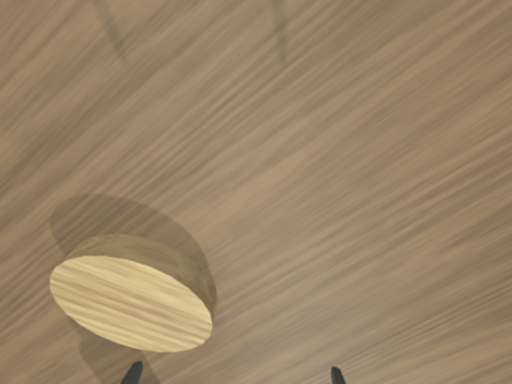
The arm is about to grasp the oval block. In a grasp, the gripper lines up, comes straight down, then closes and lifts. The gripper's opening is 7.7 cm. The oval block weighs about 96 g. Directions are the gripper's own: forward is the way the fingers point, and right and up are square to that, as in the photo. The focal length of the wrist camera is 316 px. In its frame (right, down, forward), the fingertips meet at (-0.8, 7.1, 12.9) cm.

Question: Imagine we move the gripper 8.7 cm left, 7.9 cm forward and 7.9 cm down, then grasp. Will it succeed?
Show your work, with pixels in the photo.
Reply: Open fingertips: (78, 341) and (181, 344)
Their height above the table: 1.6 cm
Way in: clear.
Between the pads: nothing. They close 0.1 cm to the side of it.
Answer: No
